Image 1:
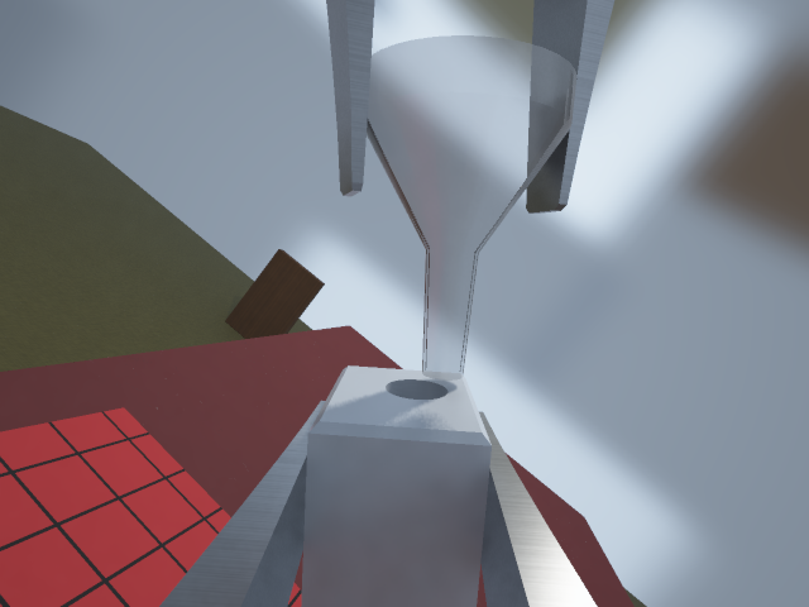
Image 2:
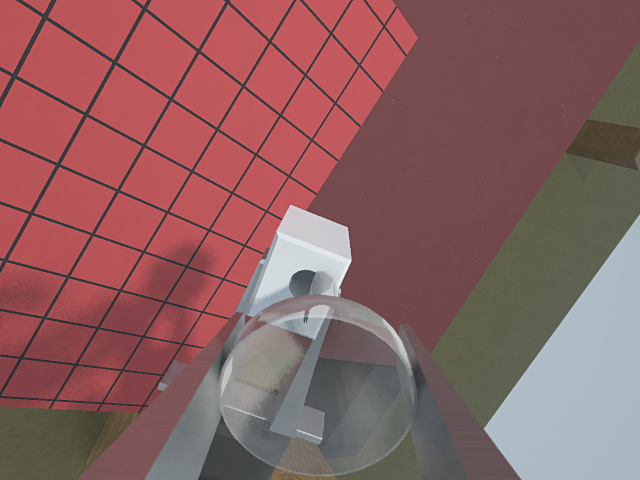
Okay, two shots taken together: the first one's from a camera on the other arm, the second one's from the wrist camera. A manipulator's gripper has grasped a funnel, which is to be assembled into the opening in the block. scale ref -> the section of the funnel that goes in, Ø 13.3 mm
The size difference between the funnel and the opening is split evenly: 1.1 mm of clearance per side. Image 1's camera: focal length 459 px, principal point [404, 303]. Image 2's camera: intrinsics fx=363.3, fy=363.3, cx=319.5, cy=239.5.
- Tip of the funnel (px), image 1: [442, 374]
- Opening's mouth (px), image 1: [416, 388]
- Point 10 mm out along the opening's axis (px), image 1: [419, 349]
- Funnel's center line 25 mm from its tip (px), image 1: [450, 278]
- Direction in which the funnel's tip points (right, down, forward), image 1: [-0.07, 0.99, 0.13]
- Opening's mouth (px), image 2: [306, 285]
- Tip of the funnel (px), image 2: [324, 281]
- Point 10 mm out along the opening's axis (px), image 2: [304, 295]
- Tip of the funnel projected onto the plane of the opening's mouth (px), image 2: [324, 279]
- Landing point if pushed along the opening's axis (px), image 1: [441, 383]

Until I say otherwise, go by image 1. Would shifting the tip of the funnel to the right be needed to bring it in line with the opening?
No

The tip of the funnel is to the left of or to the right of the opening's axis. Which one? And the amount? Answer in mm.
6.3 mm right

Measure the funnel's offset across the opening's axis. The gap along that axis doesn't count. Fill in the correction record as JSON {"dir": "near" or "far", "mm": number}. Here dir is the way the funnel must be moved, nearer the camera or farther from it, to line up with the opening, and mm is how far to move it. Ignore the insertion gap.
{"dir": "near", "mm": 6.4}

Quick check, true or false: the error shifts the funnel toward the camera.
False
